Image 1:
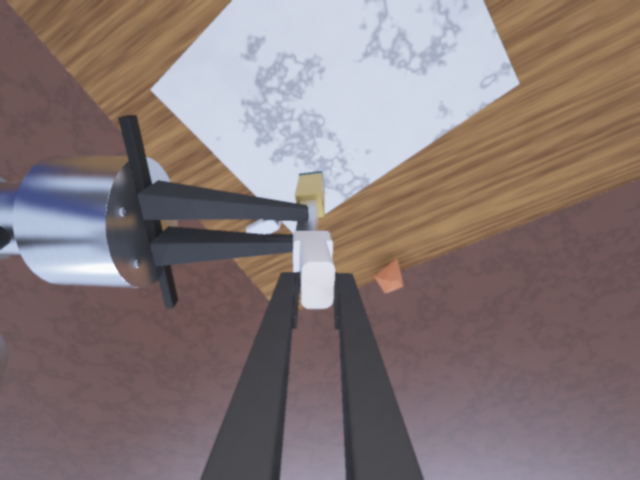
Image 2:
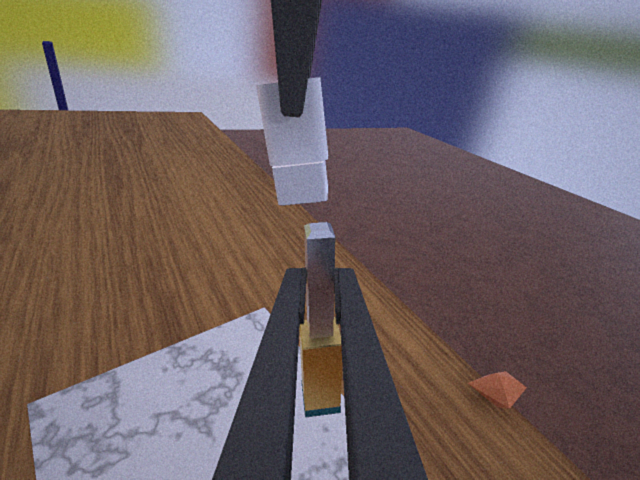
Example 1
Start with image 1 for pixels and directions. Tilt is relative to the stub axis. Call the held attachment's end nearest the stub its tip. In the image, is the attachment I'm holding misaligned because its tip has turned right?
No

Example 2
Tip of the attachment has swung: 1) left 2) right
1

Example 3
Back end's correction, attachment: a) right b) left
b

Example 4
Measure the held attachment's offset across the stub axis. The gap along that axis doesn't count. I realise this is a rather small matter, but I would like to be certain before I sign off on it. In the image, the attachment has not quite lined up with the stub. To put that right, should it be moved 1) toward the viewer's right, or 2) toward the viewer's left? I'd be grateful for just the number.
2

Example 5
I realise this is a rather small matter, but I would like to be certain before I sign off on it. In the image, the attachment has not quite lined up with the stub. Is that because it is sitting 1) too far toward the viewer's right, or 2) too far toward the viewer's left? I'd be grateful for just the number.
1

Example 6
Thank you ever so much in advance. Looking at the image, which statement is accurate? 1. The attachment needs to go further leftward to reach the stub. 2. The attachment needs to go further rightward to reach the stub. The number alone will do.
1

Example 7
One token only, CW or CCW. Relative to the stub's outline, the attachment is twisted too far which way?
CW

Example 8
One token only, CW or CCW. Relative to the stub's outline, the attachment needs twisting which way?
CCW

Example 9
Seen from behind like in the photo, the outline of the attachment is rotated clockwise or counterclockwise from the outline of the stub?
clockwise

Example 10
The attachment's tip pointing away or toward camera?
away

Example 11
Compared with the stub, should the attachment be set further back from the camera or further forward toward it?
Further back
